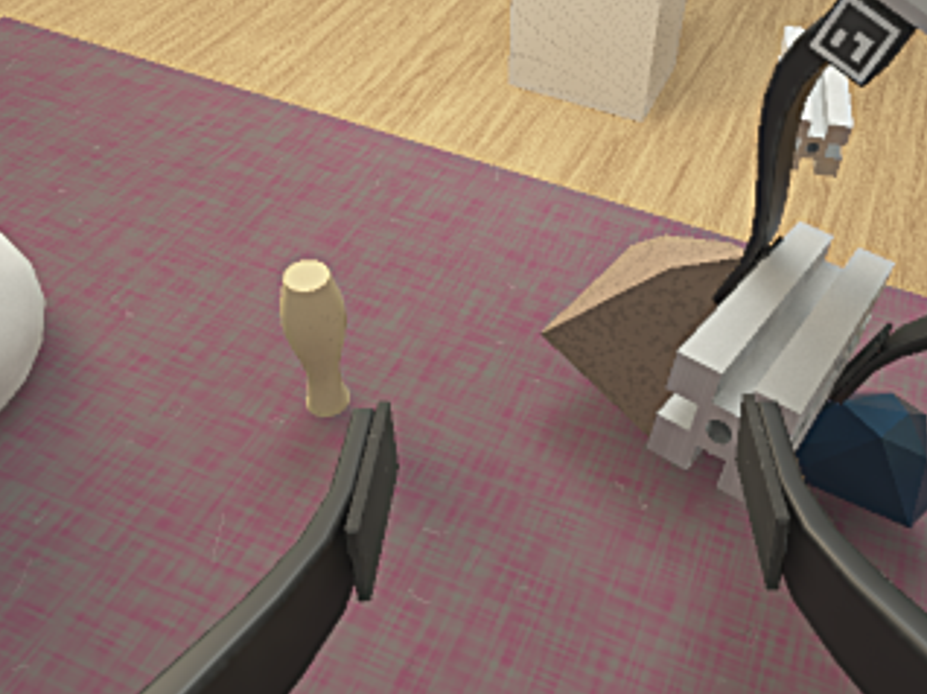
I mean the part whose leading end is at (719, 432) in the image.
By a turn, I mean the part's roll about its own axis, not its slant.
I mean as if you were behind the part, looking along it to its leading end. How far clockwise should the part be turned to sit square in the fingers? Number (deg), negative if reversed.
-16

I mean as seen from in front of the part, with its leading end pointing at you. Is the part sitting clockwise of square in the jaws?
no

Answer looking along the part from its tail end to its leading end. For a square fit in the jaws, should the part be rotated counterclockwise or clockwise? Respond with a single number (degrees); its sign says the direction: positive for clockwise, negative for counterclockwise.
-16

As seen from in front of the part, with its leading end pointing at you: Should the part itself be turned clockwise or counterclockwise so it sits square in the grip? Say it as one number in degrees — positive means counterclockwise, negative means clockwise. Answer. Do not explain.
-16
